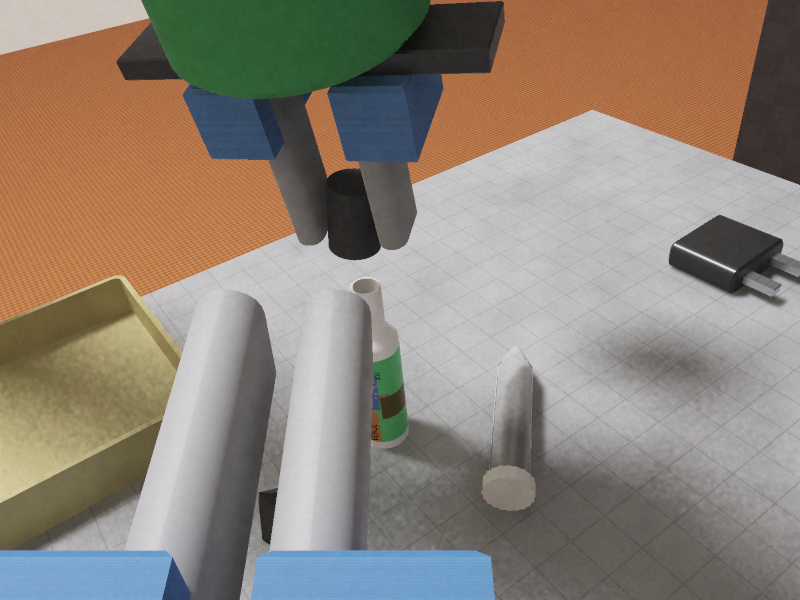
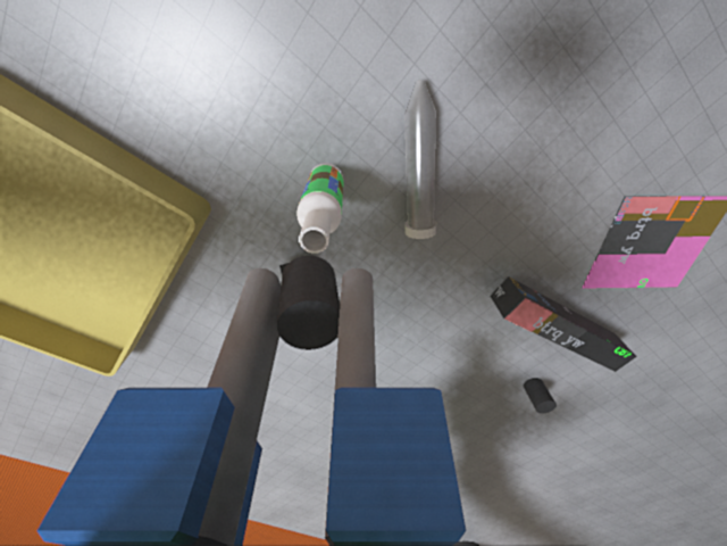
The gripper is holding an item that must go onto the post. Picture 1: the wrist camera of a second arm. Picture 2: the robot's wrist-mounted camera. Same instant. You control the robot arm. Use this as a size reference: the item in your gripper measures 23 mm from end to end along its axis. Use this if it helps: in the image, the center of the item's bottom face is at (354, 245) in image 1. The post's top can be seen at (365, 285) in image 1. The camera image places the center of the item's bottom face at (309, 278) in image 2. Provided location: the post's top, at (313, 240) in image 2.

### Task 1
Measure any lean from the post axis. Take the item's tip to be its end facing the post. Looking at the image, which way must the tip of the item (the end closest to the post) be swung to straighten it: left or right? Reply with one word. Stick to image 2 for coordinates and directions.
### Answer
right

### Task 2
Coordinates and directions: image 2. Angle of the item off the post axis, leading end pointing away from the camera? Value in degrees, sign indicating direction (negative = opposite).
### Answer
2

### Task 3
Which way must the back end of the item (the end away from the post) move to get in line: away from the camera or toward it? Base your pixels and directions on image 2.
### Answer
Away from the camera

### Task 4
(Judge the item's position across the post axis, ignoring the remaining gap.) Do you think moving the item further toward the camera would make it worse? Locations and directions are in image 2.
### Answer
No

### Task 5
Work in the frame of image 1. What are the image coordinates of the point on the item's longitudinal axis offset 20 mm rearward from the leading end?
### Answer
(354, 190)

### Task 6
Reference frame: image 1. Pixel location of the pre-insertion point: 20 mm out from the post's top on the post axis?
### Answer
(357, 235)

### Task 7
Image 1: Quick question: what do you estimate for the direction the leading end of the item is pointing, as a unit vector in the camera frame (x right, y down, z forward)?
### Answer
[-0.04, 0.78, 0.63]

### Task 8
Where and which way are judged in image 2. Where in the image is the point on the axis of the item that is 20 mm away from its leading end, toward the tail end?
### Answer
(310, 319)

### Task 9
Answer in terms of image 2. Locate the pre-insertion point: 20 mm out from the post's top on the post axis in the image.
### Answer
(307, 270)

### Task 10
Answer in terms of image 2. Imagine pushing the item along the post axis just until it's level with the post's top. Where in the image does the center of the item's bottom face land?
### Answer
(314, 249)

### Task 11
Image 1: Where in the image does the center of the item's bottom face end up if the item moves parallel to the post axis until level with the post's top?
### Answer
(361, 292)
